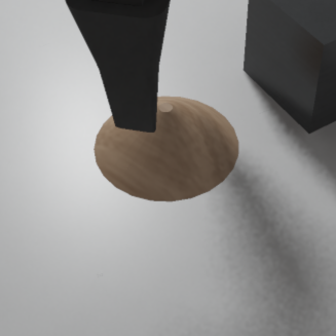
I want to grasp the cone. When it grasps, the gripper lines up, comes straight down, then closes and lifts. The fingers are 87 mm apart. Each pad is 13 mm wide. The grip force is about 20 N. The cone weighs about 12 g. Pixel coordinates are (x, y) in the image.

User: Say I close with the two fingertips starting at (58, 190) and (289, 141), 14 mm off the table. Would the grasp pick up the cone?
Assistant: No
